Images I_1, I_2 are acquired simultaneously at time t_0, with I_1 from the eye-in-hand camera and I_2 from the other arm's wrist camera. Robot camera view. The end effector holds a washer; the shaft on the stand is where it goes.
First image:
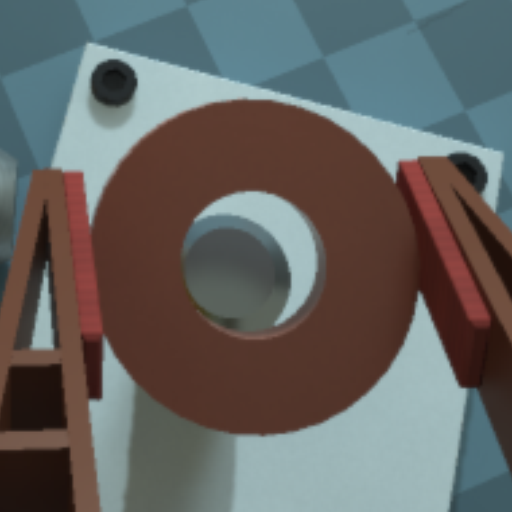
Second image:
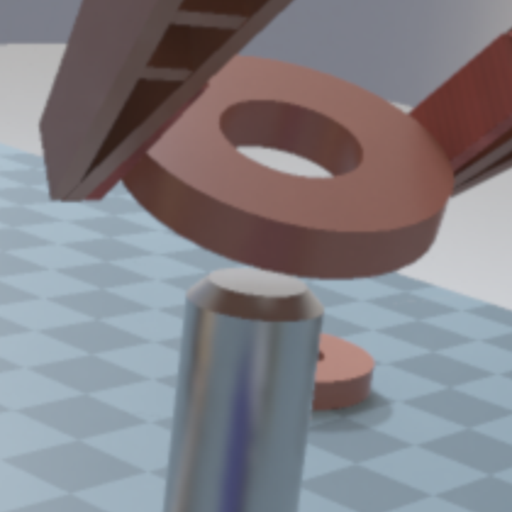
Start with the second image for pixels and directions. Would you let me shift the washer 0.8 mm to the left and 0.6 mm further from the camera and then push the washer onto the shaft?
No. Swing the washer's tail end 8° to the left and 17° further from the camera, pivoting on its leading end. Then make that move, and guide it straight on.
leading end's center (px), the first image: (246, 259)
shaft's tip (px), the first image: (229, 272)
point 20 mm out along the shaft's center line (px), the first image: (253, 225)
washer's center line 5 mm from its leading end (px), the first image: (252, 264)
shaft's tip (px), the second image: (257, 281)
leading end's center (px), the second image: (278, 185)
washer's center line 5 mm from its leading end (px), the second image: (290, 141)
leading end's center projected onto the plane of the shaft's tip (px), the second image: (266, 284)
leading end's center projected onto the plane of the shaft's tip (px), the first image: (234, 281)
